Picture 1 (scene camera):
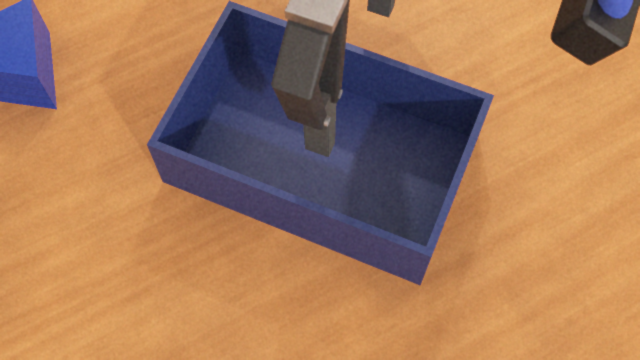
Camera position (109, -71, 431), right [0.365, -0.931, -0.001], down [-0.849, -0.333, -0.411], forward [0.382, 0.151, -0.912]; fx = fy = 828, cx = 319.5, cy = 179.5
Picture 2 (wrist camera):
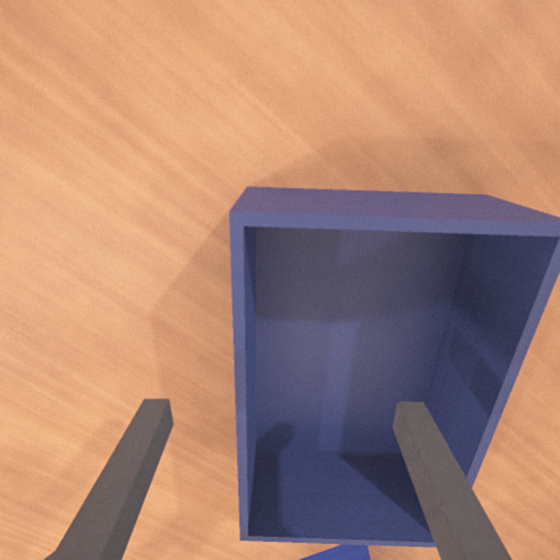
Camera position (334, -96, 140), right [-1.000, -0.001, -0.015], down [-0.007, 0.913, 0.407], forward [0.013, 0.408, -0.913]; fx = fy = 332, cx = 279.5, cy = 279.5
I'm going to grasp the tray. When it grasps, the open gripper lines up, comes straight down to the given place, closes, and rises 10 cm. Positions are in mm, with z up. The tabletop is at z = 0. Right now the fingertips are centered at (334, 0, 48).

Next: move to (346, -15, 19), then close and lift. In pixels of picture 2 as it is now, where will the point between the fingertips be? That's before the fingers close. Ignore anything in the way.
(256, 336)

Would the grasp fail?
No

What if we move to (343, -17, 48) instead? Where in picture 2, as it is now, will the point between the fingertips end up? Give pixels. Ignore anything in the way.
(258, 378)
